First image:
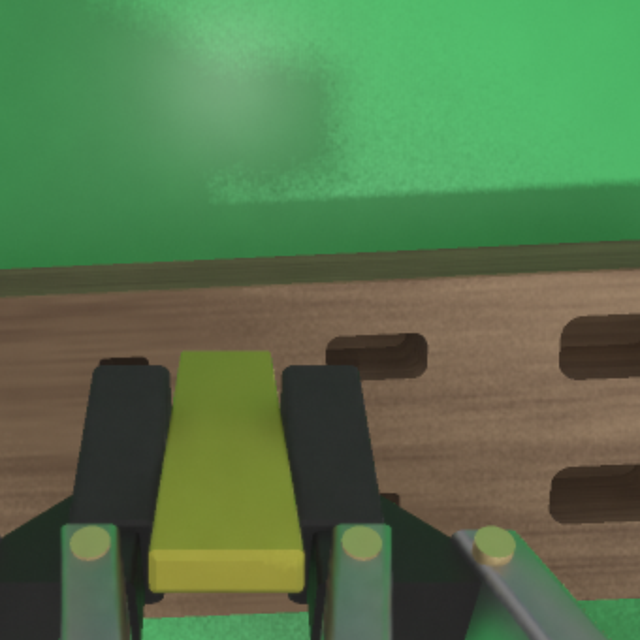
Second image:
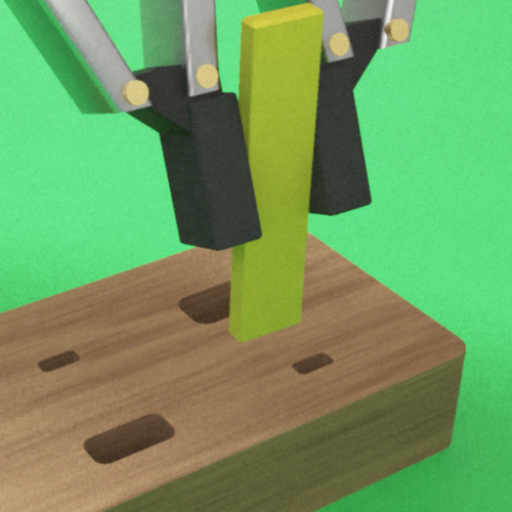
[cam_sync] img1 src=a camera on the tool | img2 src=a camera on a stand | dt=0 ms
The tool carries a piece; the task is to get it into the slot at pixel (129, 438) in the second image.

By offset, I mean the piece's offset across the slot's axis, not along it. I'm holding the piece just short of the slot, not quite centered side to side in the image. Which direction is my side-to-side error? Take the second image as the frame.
Rightward.
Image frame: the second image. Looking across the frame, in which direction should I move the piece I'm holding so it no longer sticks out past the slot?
To the left.
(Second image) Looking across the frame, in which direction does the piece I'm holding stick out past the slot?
To the right.
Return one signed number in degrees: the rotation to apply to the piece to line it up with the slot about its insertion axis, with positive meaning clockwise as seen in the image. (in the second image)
-3
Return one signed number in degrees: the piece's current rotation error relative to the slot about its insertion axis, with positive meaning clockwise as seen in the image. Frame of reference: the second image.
3
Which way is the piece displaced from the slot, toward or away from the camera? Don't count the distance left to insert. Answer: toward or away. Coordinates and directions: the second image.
away
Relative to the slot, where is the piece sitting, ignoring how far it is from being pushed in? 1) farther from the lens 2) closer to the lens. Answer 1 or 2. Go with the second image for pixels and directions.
1
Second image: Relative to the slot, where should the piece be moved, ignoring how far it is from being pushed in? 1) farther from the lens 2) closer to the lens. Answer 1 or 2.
2
